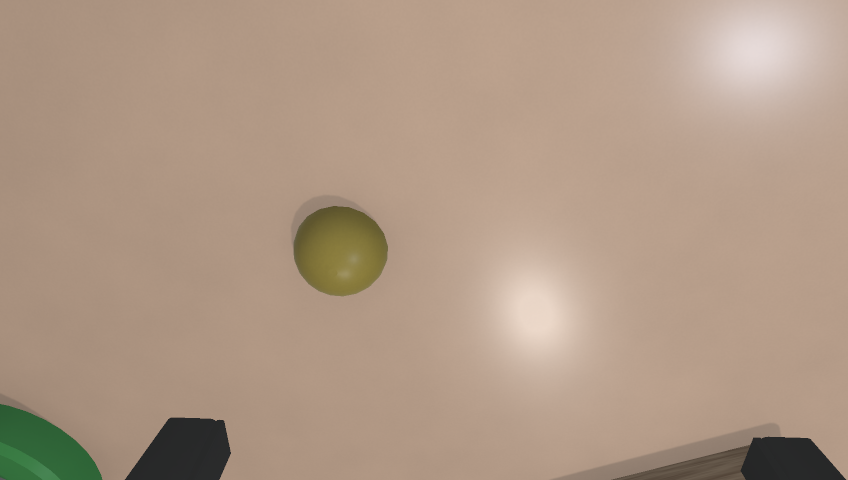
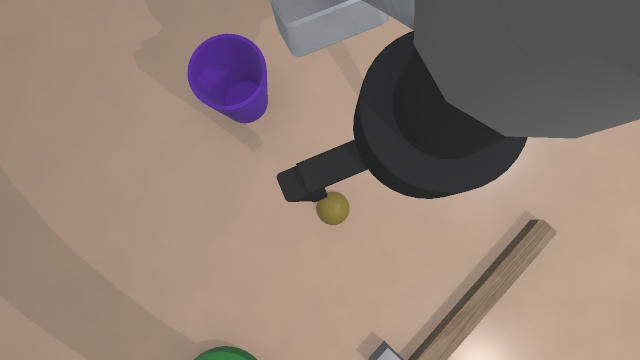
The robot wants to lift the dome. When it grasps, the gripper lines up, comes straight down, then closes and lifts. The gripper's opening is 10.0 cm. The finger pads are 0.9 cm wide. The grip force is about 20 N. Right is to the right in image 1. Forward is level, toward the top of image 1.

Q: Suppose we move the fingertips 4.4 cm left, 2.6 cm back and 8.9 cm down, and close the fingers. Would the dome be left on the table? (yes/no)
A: yes

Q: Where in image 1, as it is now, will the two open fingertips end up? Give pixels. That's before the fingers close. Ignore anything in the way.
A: (205, 297) and (479, 305)

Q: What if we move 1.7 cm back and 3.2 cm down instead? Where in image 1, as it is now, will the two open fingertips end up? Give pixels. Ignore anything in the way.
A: (282, 389) and (666, 401)

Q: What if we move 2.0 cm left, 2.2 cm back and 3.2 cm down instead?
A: (210, 402) and (587, 414)

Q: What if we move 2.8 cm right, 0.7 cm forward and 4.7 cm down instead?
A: (391, 282) and (775, 292)

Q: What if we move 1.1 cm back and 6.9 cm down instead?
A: (310, 294) and (627, 302)
